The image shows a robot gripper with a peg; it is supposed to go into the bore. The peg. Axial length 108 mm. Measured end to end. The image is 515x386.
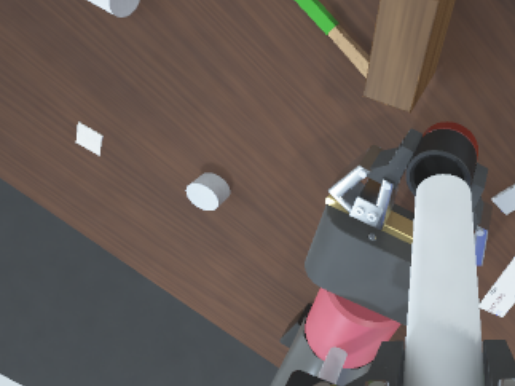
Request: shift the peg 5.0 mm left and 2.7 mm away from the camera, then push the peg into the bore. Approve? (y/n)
No. Swing the peg's tail end 12° left and 6° toward the camera, pivoting on its tip. Then make that move, and slide it straight in.
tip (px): [443, 195]
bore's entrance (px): [438, 180]
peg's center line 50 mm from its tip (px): [443, 279]
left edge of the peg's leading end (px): [416, 190]
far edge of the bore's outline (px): [431, 200]
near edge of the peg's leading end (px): [451, 175]
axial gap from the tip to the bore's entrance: 15.0 mm
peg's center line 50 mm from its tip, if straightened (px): [421, 265]
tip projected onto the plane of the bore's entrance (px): [448, 179]
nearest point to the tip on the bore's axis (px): [432, 196]
